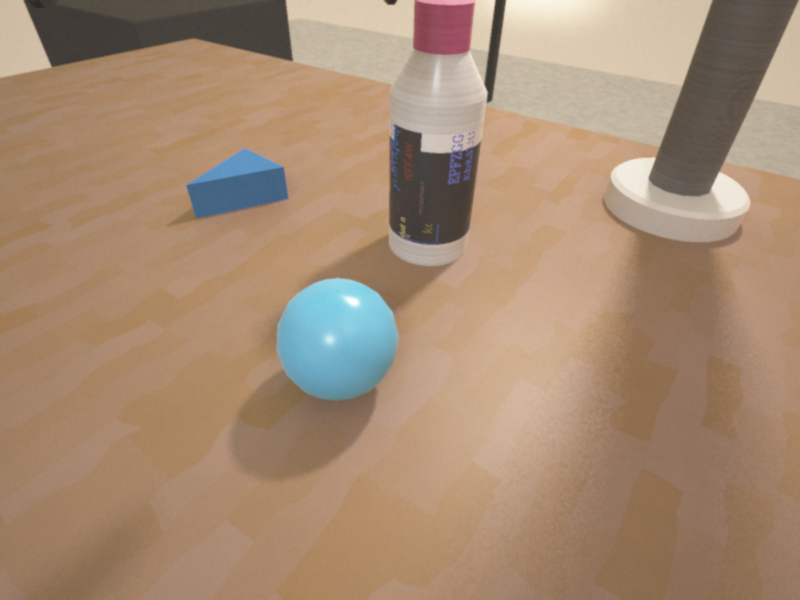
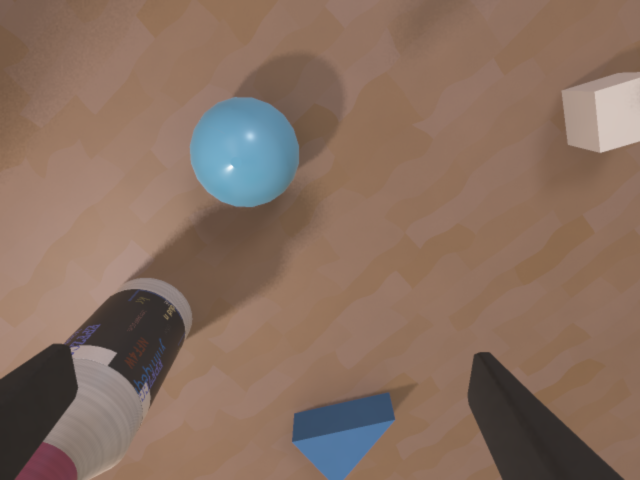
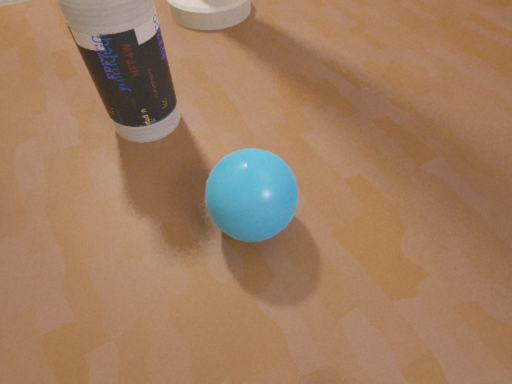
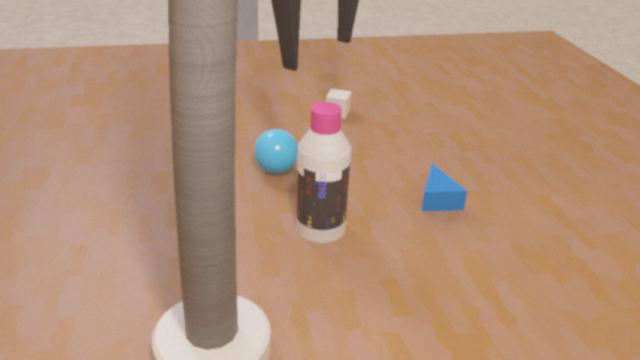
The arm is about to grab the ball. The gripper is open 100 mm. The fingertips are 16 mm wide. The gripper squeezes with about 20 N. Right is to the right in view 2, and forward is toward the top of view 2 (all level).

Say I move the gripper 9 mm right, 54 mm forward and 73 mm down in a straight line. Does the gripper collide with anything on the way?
No
